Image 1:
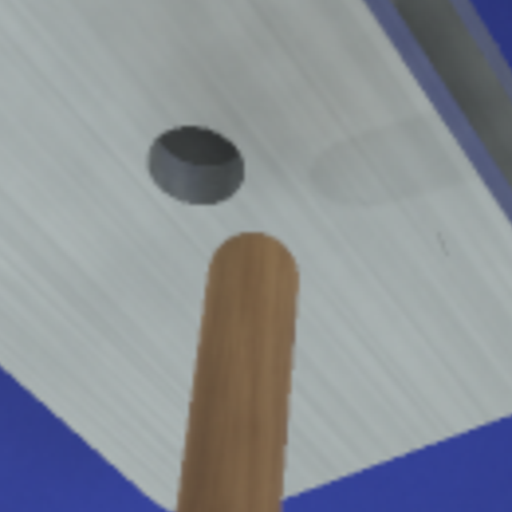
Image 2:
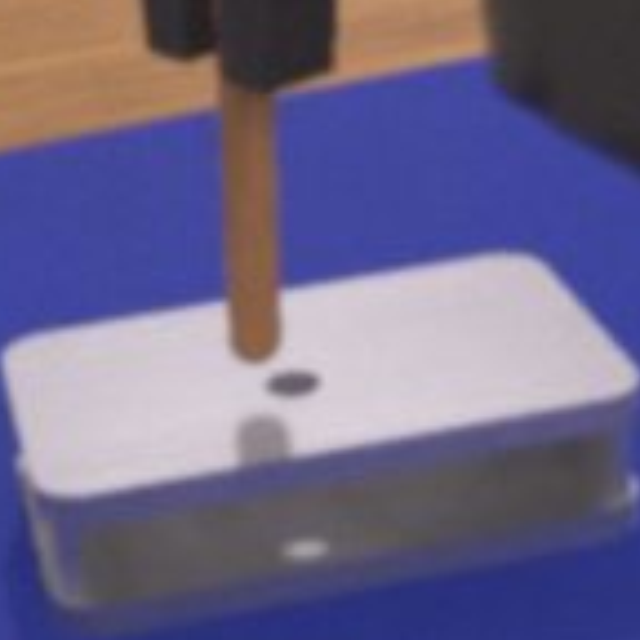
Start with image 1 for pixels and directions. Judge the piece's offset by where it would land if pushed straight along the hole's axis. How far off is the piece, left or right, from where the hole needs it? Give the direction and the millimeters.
5.9 mm right
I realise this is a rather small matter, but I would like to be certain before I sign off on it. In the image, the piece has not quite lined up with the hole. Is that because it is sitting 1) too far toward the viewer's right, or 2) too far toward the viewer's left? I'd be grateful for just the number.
1
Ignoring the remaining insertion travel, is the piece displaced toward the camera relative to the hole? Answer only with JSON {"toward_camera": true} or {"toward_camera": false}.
{"toward_camera": false}
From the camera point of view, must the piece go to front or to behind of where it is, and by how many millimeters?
To front, 2.5 mm
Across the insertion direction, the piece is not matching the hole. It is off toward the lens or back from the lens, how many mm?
Back from the lens, 2.5 mm.
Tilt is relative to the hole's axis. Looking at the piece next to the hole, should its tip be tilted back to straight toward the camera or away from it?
Its tip should be tilted back toward the camera.
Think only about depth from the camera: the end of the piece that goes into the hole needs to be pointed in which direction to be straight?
Toward the camera
